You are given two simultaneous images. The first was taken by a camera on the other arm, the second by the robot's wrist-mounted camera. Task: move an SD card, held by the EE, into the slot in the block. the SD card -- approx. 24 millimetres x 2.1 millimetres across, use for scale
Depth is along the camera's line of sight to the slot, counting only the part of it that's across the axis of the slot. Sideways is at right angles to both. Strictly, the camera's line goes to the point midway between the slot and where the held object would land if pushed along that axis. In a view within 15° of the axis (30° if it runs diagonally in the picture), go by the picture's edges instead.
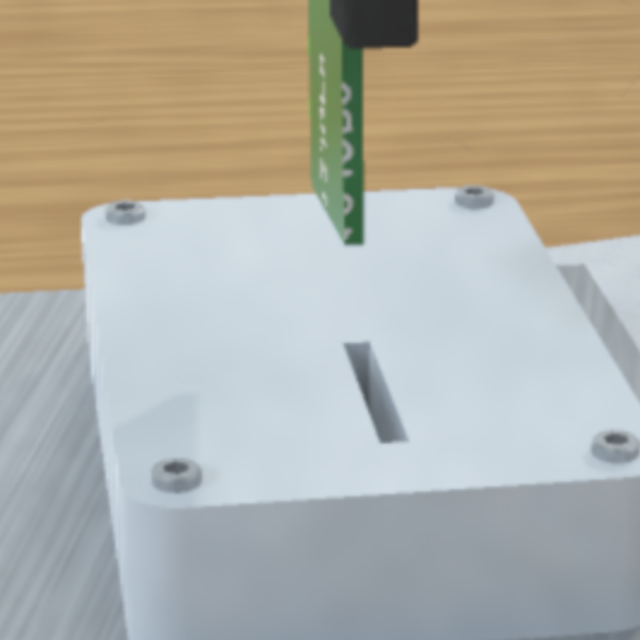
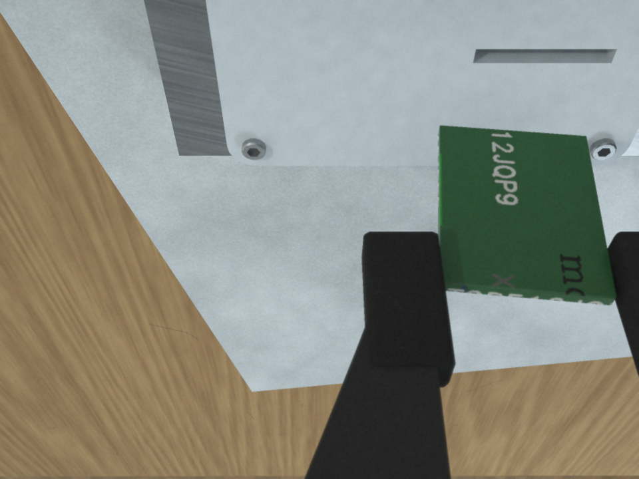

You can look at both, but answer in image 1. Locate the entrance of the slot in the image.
[374, 390]
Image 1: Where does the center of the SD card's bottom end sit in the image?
[336, 215]
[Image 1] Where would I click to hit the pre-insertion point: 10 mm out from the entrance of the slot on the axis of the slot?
[375, 304]
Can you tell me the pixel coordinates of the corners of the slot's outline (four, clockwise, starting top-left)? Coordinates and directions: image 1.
[342, 343], [370, 341], [409, 441], [380, 443]
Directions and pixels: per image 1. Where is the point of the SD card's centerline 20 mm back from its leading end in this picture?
[333, 24]
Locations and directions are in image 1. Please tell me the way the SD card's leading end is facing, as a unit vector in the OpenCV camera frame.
[-0.01, 0.91, 0.41]
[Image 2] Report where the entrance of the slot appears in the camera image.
[544, 56]
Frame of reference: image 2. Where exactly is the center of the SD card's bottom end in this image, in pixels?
[511, 134]
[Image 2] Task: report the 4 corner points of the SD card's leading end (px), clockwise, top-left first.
[439, 124], [586, 135], [582, 144], [438, 133]
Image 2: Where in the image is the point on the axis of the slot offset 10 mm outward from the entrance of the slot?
[556, 93]
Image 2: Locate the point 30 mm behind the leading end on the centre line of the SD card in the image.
[524, 282]
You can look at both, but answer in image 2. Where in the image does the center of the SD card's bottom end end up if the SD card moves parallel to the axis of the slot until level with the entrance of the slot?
[495, 69]
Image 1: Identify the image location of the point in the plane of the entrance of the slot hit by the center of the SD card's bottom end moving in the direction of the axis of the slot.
[336, 360]
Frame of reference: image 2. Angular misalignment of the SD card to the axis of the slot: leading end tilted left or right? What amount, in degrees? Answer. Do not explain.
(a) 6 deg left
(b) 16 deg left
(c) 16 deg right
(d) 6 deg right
d
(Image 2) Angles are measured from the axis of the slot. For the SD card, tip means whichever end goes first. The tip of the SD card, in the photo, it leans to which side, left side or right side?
right
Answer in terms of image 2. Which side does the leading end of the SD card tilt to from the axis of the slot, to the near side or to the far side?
Far side
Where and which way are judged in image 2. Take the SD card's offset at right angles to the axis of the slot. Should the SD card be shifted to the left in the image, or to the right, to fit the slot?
It should be shifted to the right.
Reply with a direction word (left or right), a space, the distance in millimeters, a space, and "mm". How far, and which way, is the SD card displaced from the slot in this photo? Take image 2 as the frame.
left 8.6 mm
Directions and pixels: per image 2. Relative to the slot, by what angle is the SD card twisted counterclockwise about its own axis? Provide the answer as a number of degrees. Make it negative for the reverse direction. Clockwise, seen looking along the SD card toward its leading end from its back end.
0
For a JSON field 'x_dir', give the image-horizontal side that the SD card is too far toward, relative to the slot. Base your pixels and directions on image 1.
left
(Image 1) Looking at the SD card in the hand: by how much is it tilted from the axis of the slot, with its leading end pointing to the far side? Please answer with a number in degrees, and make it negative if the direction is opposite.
-6
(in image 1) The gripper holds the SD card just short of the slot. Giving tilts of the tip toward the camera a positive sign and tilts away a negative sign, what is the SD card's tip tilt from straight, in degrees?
+6°
